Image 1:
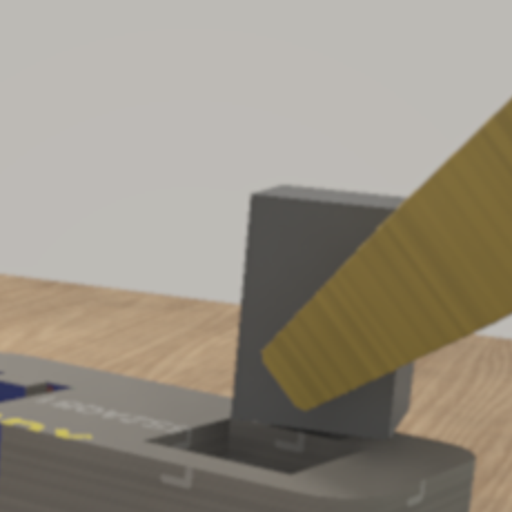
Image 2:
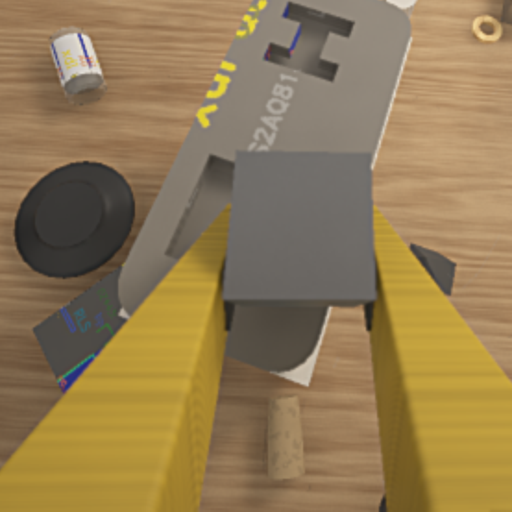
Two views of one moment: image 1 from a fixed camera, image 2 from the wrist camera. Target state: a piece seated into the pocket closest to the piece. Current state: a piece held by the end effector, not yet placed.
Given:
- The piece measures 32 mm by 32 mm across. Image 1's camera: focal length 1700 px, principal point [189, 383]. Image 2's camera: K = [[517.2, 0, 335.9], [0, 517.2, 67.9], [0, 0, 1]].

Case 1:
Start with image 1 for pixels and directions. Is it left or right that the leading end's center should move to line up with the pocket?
Left
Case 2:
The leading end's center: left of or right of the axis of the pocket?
Right
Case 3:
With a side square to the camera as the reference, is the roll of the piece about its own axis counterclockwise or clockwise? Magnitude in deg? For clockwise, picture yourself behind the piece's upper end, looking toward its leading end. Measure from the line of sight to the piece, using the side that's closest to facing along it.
Clockwise, 9°
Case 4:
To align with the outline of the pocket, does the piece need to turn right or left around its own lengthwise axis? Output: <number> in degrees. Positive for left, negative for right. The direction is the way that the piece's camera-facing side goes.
18
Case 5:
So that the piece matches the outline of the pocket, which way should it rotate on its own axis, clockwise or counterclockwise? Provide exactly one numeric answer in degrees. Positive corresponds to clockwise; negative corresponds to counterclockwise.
18
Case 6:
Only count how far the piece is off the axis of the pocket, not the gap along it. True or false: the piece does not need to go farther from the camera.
True
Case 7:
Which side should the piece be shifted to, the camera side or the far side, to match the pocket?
The camera side, 18 mm.
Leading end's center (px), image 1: [322, 414]
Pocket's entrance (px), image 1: [258, 444]
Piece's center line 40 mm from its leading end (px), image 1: [342, 221]
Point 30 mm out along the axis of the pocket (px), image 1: [272, 294]
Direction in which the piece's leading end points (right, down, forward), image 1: [-0.08, 0.98, 0.19]
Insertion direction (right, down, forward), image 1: [-0.08, 0.98, 0.19]
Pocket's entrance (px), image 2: [237, 219]
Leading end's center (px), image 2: [301, 248]
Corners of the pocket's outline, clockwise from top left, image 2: [210, 153], [305, 186], [267, 292], [164, 254]
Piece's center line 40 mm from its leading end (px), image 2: [302, 224]
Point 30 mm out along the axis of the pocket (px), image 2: [225, 197]
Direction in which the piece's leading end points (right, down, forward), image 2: [-0.06, 0.45, 0.89]
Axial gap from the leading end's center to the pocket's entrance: 3 mm
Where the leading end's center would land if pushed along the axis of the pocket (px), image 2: [301, 250]
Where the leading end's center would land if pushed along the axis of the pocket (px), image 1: [321, 430]
